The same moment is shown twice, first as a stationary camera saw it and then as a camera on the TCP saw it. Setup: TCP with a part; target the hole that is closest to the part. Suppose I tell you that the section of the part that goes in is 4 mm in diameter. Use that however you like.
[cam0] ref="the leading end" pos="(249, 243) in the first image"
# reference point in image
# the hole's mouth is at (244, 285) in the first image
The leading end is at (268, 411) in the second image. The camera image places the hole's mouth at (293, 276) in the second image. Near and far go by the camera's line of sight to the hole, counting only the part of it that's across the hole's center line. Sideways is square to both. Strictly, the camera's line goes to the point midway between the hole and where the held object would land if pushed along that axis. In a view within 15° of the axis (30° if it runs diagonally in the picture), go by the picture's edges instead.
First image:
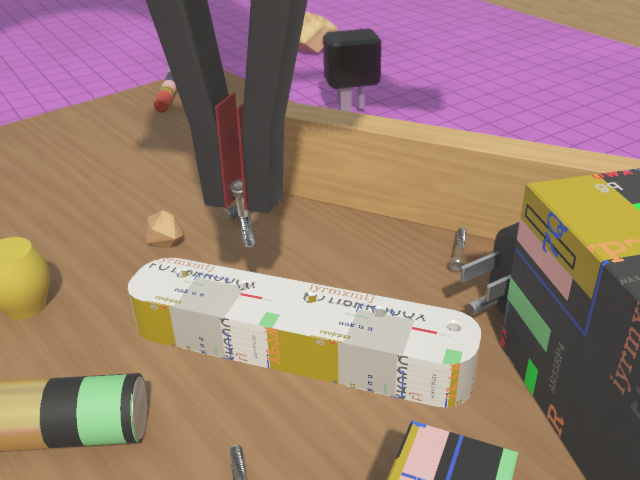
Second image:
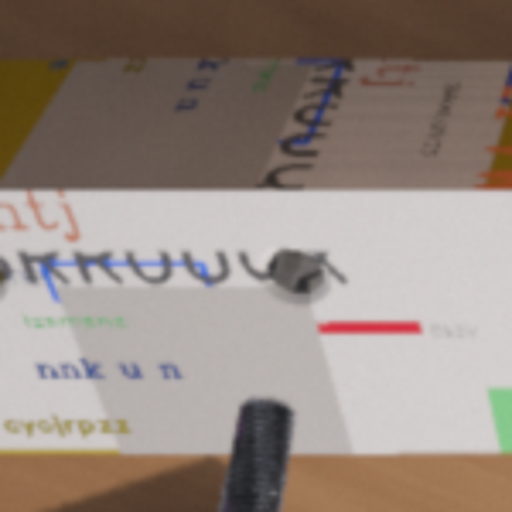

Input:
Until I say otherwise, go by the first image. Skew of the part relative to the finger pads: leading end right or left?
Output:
Left
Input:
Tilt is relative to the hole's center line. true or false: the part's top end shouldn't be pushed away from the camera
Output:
false
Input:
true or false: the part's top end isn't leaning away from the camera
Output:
true
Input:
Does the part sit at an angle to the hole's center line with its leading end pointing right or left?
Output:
Right
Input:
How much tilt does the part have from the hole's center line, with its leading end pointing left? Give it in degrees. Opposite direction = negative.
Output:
-3.2
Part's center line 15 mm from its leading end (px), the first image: (243, 212)
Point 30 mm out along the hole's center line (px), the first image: (236, 214)
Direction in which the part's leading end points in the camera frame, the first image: [0.05, 0.68, 0.73]
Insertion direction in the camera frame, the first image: [0.03, 0.83, 0.56]
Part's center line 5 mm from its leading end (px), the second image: (257, 469)
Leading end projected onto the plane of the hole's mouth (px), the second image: (327, 261)
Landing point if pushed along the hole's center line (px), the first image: (253, 284)
